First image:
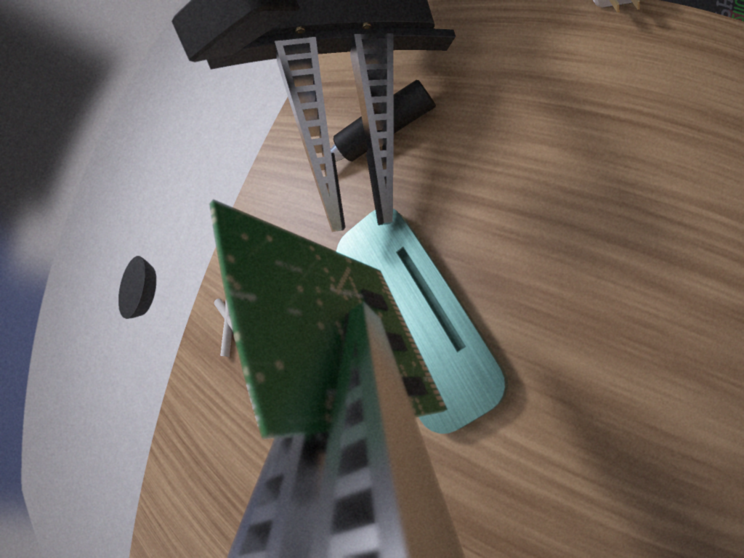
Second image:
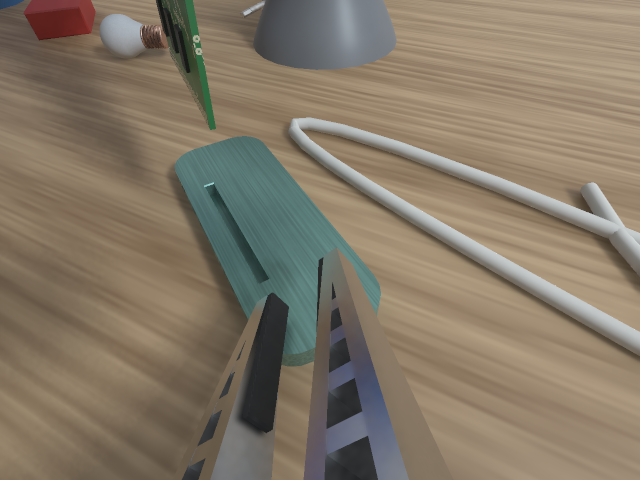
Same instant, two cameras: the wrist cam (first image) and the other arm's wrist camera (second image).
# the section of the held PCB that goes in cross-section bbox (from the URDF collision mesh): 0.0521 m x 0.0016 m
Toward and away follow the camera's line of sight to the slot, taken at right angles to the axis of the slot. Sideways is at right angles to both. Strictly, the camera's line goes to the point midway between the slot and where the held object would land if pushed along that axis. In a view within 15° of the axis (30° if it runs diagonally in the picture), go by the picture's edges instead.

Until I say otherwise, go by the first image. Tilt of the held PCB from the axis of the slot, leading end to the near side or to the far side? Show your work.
Leading end at (410, 336)
50 mm back along its center line: (295, 313)
If it were straight, that would be at (309, 310)
The difference has a component of 12.3 px to the far side
At about 3.61 px/mm, that's 12.3 / 3.61 = 3.4 mm
Its back end leans asin(3.4 / 50) = 4° that way, so its leading end points to the near side
So: near side

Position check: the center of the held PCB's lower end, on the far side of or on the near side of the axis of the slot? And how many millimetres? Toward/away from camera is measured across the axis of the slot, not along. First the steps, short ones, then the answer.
The first image: leading end at (410, 336), slot at (428, 296)
The second image: leading end at (190, 88), slot at (233, 226)
Let g be the gap along the axis, d the offset away from the first image's camera, and s the offset downward in the first image
s ≈ 16.1 mm
In the first image it looks -0.9 mm out along the axis: 0.42 g + 0.9 d - 0.11 s = -0.9
In the second image it looks 45.0 mm out along the axis: 0.72 g - 0.5 d + 0.48 s = 45.0
Solving: g = 39.6 mm, d = -17.5 mm
So: near side, 17.5 mm

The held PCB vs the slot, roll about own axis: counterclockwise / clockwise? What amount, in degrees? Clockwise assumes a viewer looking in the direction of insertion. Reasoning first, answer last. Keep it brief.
Across its leading end, its midline runs from (379, 273) to (444, 408)
Matched to the slot, that would run from (377, 275) to (448, 406)
So it's rolled about 3° clockwise
So: clockwise, 3°

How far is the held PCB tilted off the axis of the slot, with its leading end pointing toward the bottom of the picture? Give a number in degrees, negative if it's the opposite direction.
-2

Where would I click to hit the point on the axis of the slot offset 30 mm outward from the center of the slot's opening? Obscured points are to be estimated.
(398, 279)

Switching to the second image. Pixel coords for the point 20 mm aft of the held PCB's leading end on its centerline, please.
(174, 15)

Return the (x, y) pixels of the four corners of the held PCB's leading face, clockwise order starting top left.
(171, 57), (176, 56), (215, 128), (209, 129)

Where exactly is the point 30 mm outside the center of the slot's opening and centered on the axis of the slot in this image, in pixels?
(211, 154)

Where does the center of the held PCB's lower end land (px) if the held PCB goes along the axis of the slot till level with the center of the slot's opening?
(220, 186)

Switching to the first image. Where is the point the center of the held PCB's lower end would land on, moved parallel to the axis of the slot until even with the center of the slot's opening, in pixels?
(450, 346)
